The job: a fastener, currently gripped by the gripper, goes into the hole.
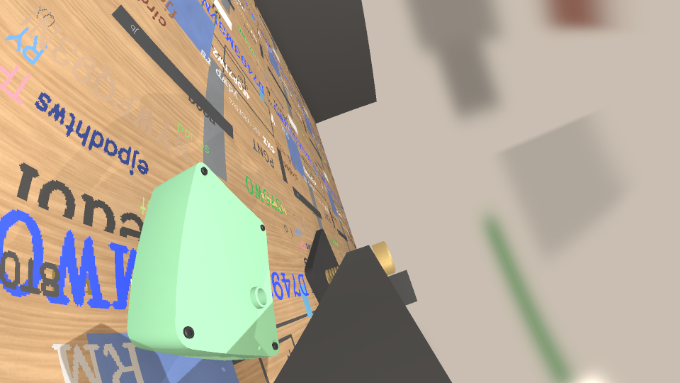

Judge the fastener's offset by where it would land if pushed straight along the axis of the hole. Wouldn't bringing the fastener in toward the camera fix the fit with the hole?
No

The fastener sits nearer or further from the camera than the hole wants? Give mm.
Nearer, 2.6 mm.

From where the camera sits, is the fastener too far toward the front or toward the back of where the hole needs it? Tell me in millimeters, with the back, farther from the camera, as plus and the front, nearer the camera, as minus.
-2.6 mm
